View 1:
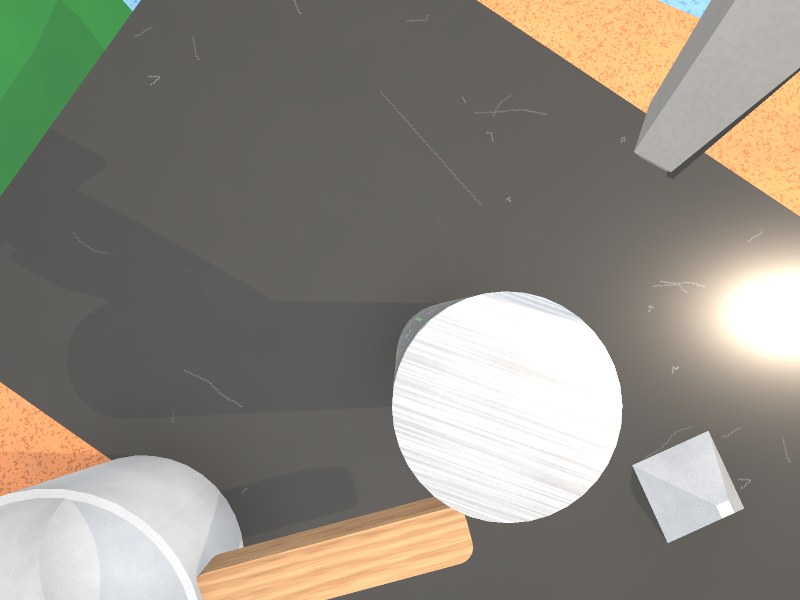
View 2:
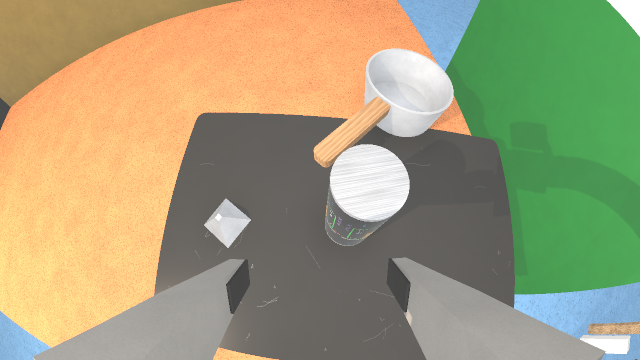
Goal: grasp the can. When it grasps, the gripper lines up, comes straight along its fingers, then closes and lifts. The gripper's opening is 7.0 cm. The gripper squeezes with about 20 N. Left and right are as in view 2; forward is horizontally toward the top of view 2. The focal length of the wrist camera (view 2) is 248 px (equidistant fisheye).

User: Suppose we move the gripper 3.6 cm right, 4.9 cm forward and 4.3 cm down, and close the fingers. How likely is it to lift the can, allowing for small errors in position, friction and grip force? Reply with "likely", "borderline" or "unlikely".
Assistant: likely

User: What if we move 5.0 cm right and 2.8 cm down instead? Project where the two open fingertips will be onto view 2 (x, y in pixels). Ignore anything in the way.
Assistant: [342, 274] and [446, 265]

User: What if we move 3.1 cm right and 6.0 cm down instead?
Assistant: [312, 274] and [405, 270]
